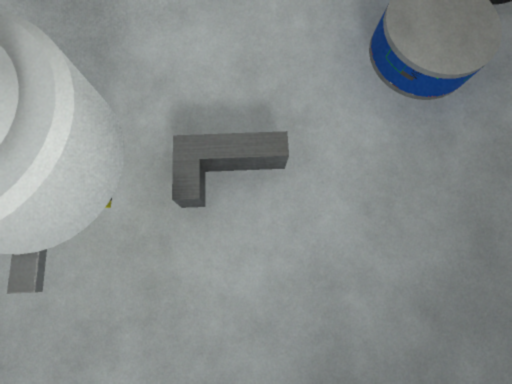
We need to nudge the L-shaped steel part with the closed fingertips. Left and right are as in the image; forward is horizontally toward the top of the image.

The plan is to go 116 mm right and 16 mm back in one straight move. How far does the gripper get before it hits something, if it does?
About 45 mm
